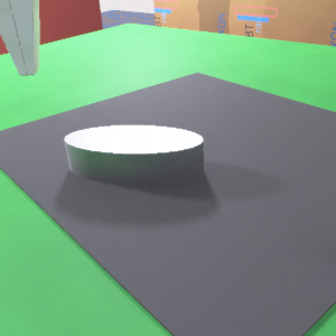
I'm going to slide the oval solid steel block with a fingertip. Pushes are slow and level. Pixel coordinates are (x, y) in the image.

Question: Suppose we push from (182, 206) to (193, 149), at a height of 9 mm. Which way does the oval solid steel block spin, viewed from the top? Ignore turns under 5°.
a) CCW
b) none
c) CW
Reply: a
